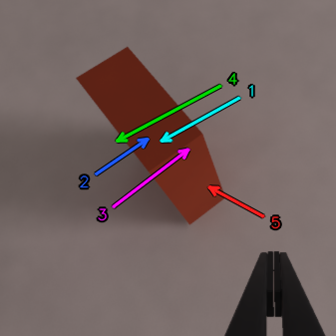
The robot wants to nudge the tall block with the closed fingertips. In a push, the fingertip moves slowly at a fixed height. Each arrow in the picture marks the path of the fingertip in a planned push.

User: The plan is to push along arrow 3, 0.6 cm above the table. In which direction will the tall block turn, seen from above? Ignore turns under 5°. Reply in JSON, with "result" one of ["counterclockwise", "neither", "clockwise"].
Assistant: {"result": "clockwise"}
